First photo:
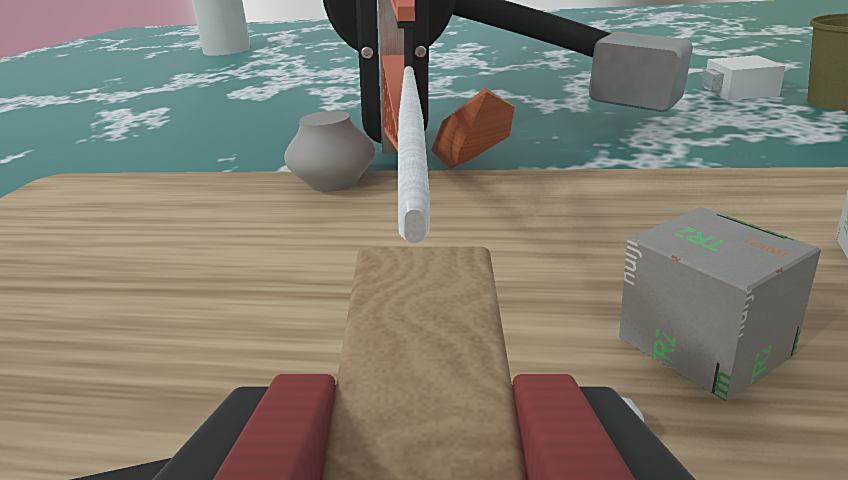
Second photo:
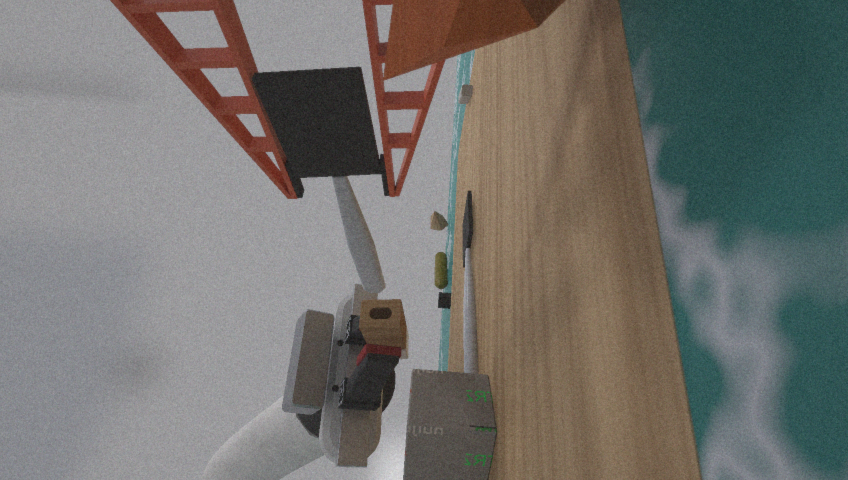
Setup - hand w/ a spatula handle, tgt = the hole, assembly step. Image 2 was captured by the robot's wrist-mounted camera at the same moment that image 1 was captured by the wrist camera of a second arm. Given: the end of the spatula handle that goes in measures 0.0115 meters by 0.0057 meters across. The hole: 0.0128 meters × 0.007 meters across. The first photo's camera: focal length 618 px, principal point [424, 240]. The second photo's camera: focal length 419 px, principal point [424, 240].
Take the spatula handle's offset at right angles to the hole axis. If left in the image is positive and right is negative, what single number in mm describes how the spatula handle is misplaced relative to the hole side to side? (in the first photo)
+2 mm

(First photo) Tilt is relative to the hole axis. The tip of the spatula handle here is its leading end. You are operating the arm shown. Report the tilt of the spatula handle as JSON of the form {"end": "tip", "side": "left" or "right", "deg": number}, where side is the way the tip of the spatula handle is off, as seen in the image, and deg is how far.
{"end": "tip", "side": "right", "deg": 2}

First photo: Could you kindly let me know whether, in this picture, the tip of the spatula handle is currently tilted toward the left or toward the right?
The tip is tilted toward the right.

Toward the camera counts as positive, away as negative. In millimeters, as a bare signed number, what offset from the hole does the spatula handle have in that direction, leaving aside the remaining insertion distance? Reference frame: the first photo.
-1
